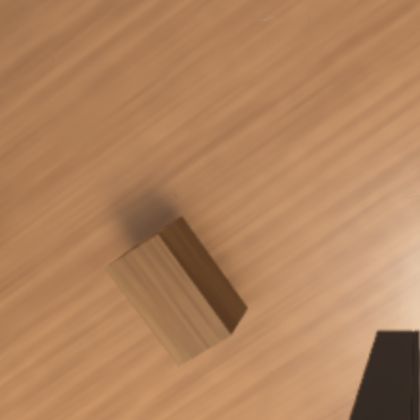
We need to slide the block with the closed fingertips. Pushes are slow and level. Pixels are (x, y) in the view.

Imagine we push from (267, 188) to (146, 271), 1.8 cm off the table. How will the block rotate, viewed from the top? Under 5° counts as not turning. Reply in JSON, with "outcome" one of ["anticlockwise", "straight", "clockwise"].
{"outcome": "anticlockwise"}
